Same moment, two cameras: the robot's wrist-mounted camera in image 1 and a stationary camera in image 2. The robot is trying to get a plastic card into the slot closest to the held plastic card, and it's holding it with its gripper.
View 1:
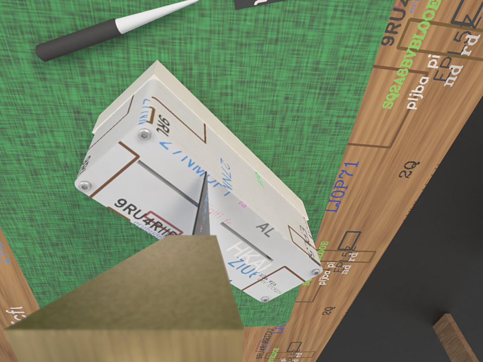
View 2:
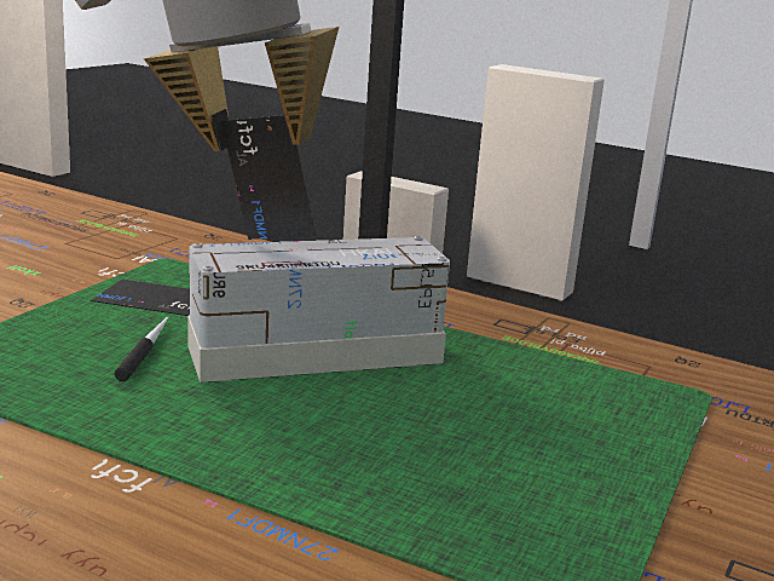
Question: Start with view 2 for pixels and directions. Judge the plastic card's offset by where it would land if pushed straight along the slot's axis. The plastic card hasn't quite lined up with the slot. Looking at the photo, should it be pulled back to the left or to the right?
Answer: It should be pulled back to the left.
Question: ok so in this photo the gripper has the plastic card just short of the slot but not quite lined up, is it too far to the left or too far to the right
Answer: too far to the right
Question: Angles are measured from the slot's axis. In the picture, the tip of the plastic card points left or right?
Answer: right
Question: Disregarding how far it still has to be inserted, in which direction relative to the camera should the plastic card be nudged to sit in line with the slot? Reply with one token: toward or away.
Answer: toward
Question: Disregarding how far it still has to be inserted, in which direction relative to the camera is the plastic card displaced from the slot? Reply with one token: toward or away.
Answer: away
